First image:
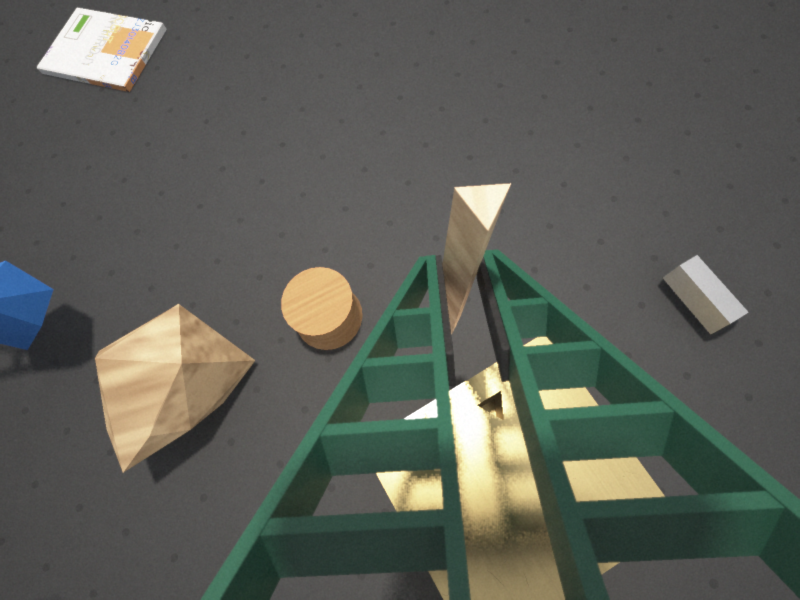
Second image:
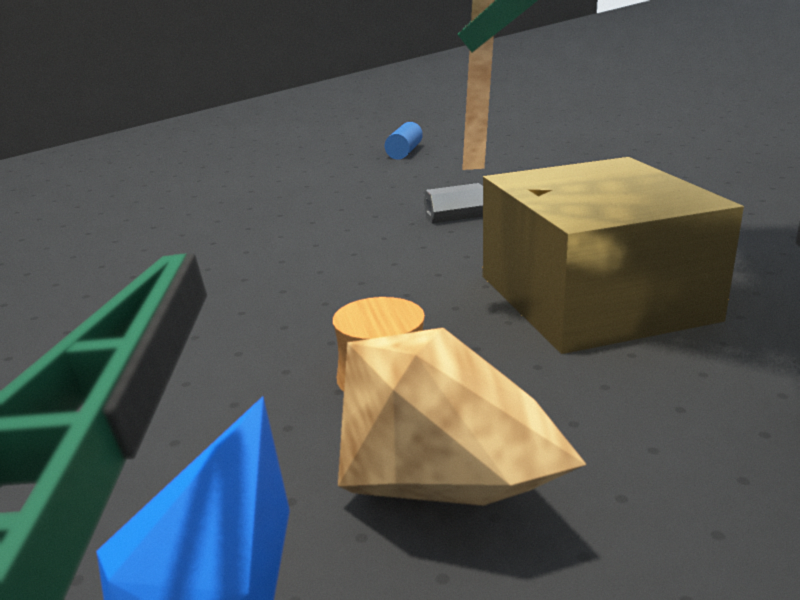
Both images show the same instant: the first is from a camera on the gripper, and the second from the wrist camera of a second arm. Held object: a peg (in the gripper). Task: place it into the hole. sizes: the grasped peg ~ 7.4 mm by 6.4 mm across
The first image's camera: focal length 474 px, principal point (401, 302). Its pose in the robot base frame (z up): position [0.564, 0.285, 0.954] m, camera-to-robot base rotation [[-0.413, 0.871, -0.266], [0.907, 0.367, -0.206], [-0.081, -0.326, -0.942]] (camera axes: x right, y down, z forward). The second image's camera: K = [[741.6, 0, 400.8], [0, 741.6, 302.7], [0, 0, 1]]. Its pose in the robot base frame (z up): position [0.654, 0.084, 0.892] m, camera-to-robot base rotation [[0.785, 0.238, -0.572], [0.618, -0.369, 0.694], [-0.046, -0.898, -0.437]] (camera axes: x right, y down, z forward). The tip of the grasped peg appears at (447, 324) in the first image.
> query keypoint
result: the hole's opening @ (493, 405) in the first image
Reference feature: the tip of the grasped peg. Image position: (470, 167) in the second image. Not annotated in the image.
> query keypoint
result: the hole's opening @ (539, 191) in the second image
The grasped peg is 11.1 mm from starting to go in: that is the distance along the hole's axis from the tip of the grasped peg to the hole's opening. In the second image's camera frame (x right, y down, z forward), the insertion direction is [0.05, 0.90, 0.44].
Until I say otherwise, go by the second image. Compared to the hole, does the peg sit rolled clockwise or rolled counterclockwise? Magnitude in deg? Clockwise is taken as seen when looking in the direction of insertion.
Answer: 27 degrees clockwise
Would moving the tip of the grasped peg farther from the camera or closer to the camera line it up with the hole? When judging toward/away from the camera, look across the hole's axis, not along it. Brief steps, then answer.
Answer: Lower end at (470, 167), hole at (539, 191)
Gap along the axis ≈ 11.1 mm
Pushed straight in, it lands at (470, 201)
Its miss has a component of 9.7 px closer to the camera
Scale that way ≈ 0.97 px/mm
Offset = 9.7 / 0.97 = 10.0 mm
Answer: farther
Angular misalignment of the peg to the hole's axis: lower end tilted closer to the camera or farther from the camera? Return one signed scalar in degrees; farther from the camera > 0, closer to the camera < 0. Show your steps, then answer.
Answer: If it were straight, the peg would be seen about 74° from end-on
It's seen about 77° from end-on
Its upper end leans 77 - 74 = 3° farther from the camera, so its lower end points closer to the camera
Answer: -3
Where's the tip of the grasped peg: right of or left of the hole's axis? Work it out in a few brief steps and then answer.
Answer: Lower end at (470, 167), hole at (539, 191)
Gap along the axis ≈ 11.1 mm
Pushed straight in, it lands at (470, 201)
Its miss has a component of 68.6 px left
Scale that way ≈ 3.15 px/mm
Offset = 68.6 / 3.15 = 21.8 mm
Answer: left
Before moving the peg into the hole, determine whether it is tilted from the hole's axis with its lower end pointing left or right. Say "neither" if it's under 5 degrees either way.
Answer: neither
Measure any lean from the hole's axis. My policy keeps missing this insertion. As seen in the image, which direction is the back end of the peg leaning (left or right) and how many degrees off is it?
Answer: Right, 4 degrees
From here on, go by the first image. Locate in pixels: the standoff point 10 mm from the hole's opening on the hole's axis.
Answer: (497, 400)
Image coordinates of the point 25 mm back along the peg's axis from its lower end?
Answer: (455, 299)
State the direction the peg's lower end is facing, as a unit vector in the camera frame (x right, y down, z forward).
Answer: [0.03, 0.27, 0.96]
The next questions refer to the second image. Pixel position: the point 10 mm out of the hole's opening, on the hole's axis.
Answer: (540, 161)
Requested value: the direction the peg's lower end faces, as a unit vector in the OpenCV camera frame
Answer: [-0.03, 0.91, 0.40]
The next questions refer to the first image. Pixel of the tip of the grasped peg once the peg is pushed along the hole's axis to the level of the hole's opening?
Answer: (447, 335)
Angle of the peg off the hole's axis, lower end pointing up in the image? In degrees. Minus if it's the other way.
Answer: +3
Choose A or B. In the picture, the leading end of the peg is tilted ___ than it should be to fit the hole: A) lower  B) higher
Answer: B
